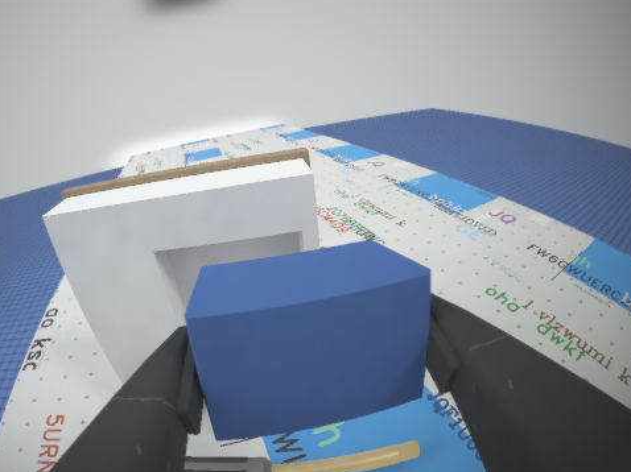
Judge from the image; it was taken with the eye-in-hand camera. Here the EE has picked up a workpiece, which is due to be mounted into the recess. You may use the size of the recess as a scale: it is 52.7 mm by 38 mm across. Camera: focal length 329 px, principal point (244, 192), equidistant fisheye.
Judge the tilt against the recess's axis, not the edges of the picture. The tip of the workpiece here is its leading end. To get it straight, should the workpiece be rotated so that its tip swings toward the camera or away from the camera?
Toward the camera
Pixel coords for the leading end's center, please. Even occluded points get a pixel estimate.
(295, 307)
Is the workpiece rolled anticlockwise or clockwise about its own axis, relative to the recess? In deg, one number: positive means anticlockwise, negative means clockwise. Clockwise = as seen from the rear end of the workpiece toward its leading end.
-1
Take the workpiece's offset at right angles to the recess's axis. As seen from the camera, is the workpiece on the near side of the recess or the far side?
near
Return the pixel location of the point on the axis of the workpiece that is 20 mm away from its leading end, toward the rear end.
(310, 342)
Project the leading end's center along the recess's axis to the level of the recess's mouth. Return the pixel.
(284, 257)
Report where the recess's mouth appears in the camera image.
(235, 286)
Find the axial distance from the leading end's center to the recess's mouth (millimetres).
28.2
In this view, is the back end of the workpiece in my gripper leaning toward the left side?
No
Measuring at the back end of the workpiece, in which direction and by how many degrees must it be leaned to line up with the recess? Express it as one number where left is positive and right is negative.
+3°
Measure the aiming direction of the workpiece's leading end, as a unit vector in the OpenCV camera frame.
[-0.02, -0.06, 1.00]
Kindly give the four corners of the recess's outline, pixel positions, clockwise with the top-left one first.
(153, 251), (302, 230), (309, 314), (180, 329)
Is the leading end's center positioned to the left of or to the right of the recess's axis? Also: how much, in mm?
18.4 mm right
